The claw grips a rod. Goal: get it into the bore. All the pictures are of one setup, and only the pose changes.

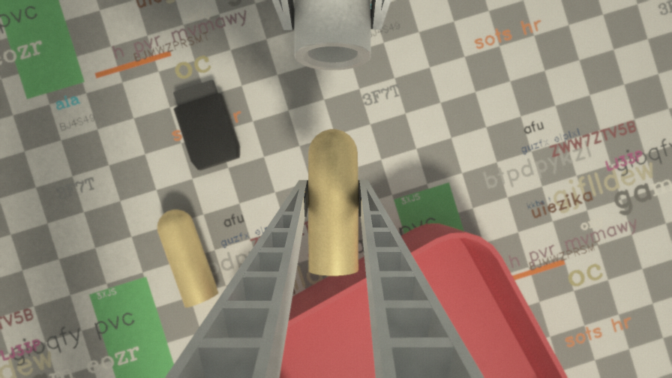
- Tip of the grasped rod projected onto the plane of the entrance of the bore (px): (332, 58)
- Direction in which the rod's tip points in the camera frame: [0.00, -1.00, 0.01]

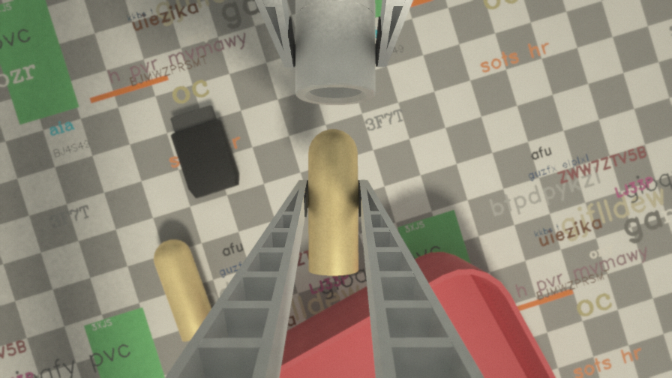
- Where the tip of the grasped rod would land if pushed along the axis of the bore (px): (332, 100)
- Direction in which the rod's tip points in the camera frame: [0.00, -1.00, 0.01]

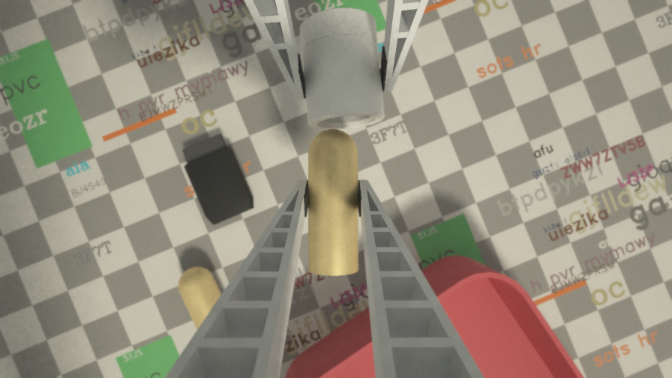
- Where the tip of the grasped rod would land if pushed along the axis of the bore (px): (332, 123)
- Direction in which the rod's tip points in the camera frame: [0.00, -1.00, 0.01]

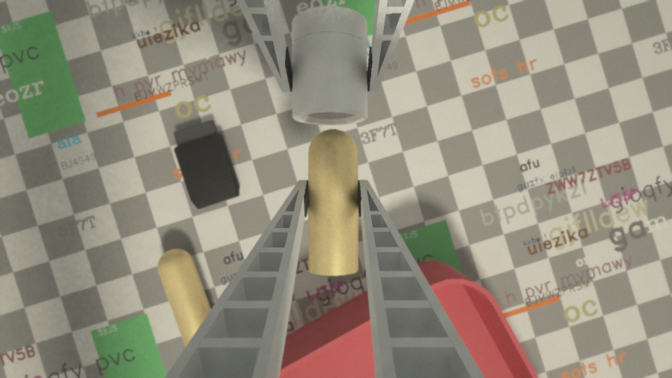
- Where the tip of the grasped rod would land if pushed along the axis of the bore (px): (332, 117)
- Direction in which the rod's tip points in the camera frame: [0.00, -1.00, 0.01]
